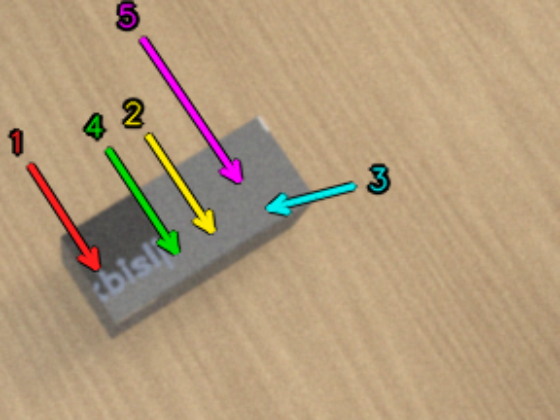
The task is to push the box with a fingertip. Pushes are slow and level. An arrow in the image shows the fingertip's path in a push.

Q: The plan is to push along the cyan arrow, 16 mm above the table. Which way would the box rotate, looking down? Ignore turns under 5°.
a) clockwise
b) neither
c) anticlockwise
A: b
